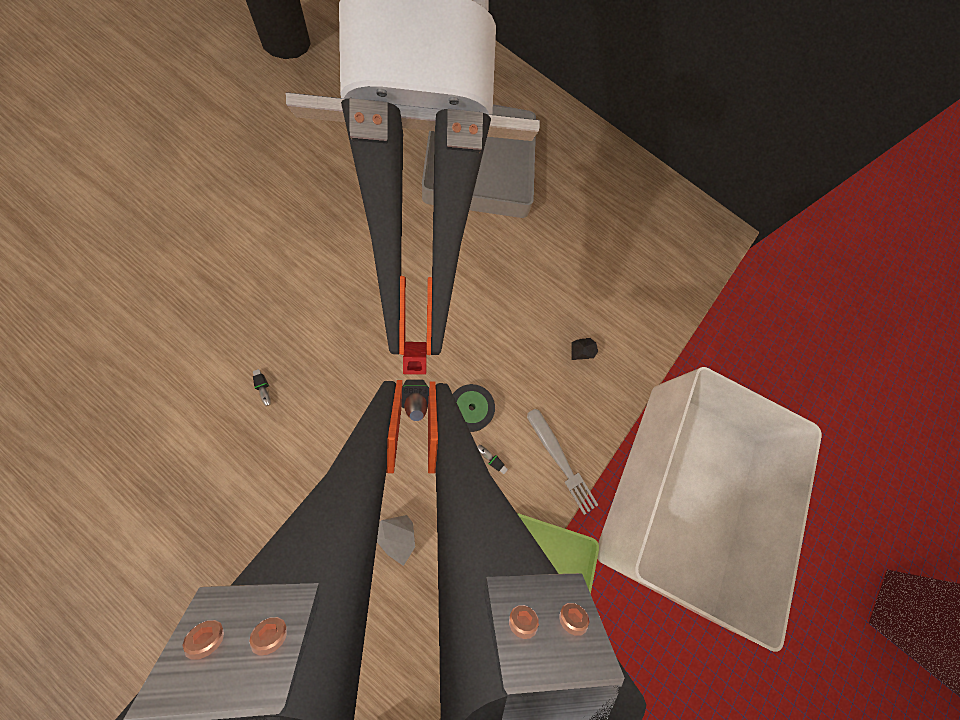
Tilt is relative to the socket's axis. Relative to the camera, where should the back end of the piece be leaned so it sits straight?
Away from the camera
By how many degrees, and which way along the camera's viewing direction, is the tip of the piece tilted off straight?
9° away from the camera
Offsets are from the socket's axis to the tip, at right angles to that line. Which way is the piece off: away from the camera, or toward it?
toward
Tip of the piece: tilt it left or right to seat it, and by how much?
Right by 2°
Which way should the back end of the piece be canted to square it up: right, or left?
It should be canted left.
